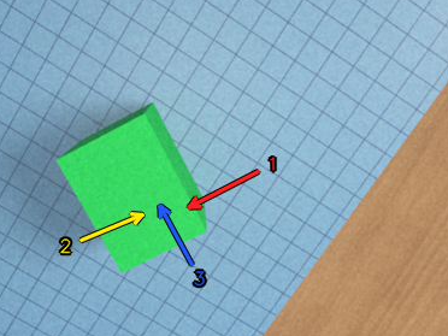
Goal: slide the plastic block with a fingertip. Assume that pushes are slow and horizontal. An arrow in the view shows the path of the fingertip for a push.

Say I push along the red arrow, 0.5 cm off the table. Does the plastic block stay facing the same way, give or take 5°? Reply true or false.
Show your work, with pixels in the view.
The push goes from (257, 171) to (189, 206).
In the view, it goes mostly left.
The center of mass is at (138, 182). Projected to the push's height, it's at (142, 172).
The push's line passes below the center of mass.
Pushing left, below the center of mass, turns it clockwise.
Answer: false
